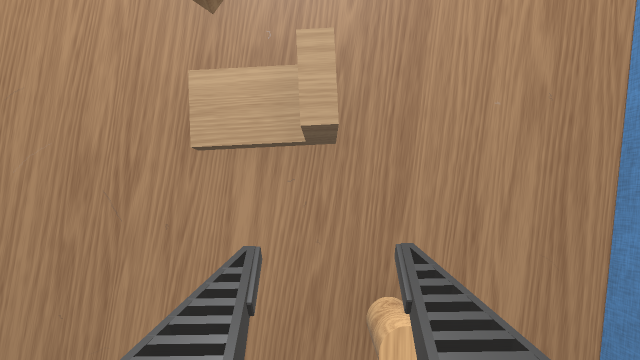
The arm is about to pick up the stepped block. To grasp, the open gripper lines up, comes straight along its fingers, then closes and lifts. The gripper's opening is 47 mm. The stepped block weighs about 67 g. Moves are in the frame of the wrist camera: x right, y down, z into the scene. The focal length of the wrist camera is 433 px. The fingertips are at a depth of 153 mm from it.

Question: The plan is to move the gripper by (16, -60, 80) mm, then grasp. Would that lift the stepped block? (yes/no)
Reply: no

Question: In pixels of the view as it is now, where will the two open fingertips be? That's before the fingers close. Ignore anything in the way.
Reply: (311, 116) and (398, 114)
